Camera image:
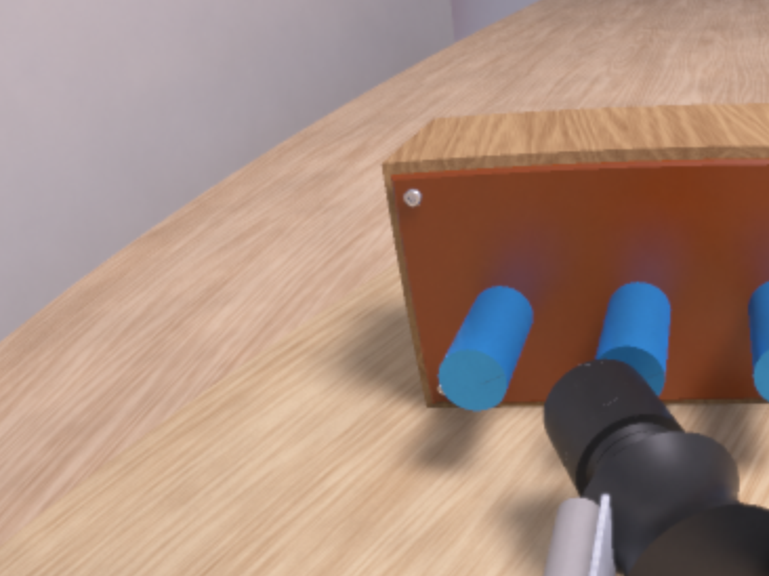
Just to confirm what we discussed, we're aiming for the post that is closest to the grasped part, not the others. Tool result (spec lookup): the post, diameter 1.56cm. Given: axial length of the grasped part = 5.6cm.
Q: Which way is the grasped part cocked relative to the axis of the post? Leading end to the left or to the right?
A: left
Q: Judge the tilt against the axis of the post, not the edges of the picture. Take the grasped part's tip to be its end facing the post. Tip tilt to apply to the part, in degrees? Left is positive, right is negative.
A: -24°
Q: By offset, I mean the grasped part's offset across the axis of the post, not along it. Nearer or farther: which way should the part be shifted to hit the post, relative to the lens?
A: Nearer
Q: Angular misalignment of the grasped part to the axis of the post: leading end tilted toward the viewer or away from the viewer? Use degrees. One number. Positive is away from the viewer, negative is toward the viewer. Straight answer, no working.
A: 6
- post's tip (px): (628, 378)
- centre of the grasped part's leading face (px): (596, 408)
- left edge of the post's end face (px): (592, 371)
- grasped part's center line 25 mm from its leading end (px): (639, 475)
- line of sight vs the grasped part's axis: 35°
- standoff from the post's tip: 11 mm
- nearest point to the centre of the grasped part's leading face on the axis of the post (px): (623, 406)
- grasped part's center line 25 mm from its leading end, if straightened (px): (581, 483)
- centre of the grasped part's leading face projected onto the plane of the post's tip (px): (602, 380)
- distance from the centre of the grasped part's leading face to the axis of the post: 6 mm
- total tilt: 25°
